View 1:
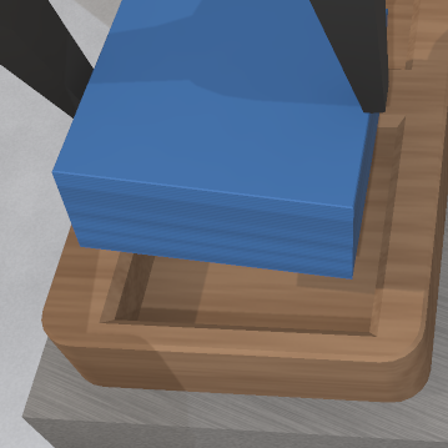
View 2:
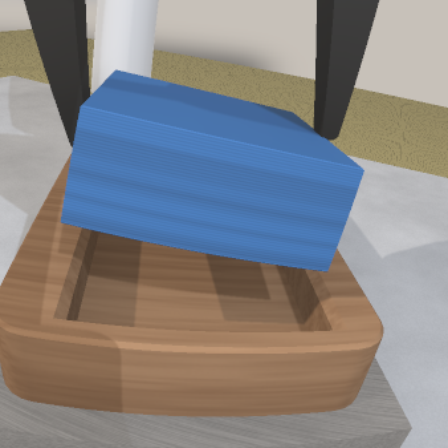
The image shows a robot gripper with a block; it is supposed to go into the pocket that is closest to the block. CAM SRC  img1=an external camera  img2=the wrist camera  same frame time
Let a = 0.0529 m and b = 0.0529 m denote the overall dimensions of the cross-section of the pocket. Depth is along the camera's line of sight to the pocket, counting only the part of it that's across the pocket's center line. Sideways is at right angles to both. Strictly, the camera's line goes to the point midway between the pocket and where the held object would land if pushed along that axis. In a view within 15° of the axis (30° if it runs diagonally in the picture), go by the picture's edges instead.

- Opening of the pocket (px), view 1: [261, 213]
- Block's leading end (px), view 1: [243, 161]
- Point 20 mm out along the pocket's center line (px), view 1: [239, 154]
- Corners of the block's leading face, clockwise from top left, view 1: [149, 58], [383, 87], [352, 280], [80, 247]
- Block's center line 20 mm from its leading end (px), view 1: [234, 91]
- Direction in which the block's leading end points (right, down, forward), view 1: [-0.08, 0.55, 0.83]
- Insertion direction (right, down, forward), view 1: [0.06, 0.51, 0.86]
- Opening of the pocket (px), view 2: [197, 251]
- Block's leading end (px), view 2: [192, 199]
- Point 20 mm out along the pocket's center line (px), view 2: [206, 174]
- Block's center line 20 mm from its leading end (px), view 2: [213, 119]
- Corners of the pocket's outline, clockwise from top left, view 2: [100, 194], [280, 208], [335, 323], [65, 312]
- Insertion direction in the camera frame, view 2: [-0.12, 0.96, 0.25]
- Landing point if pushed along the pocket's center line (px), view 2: [187, 240]
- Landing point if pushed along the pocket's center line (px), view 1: [255, 194]

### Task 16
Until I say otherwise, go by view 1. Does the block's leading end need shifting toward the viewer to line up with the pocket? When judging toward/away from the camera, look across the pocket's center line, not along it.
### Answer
Yes

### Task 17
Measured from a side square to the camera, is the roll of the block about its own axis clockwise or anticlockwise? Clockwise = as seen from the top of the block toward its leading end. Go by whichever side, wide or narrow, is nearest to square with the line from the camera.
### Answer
Clockwise

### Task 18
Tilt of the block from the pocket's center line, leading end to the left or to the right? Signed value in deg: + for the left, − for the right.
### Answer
+8

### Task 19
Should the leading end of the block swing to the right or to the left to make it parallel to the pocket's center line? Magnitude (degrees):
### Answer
Right, 8°

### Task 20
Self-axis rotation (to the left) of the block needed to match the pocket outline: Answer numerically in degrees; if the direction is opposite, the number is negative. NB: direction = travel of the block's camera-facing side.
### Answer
0
